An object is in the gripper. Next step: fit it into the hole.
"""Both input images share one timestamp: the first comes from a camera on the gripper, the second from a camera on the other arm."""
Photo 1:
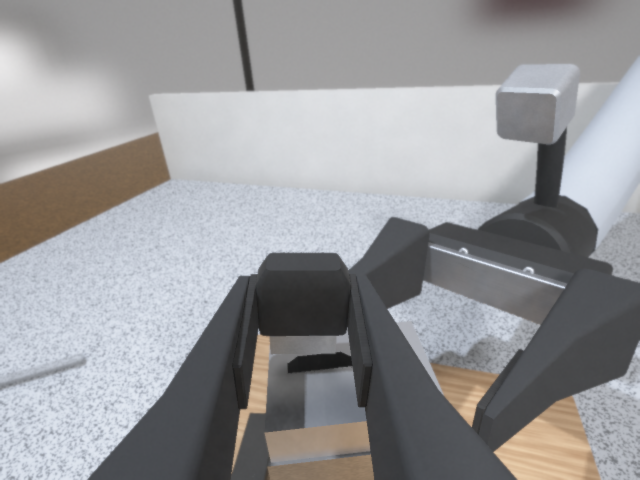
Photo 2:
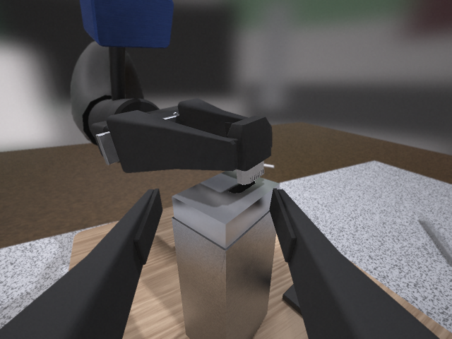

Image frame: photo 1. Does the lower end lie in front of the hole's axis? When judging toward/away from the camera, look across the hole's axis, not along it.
No
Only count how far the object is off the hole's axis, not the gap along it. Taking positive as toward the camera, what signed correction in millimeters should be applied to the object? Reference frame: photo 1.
+3.2 mm
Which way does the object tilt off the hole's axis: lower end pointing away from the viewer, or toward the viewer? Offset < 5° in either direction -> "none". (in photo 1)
none
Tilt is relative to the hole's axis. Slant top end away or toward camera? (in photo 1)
away
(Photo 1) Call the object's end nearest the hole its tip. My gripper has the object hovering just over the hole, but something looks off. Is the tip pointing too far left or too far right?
Too far left.
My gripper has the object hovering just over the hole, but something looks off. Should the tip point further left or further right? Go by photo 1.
Further right.
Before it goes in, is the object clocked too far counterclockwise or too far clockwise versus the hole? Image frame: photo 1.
clockwise
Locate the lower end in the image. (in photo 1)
(303, 346)
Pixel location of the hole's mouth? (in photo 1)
(319, 361)
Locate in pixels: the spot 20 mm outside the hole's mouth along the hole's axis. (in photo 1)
(316, 319)
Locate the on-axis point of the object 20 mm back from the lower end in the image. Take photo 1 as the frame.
(303, 305)
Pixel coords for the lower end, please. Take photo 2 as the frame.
(252, 177)
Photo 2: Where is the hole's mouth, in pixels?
(243, 186)
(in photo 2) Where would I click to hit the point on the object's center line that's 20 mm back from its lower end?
(250, 149)
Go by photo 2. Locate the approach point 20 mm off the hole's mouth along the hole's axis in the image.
(244, 157)
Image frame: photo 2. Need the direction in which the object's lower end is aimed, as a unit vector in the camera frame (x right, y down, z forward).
[0.11, 0.91, 0.41]
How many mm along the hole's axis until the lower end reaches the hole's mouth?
5.2 mm
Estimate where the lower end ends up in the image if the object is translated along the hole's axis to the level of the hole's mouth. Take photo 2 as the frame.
(252, 184)
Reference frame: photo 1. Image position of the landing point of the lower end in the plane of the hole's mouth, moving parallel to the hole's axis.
(304, 357)
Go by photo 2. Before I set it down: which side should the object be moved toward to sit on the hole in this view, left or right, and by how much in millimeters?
Left, 5.7 millimeters
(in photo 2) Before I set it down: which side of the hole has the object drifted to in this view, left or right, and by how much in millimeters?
Right, 5.7 millimeters
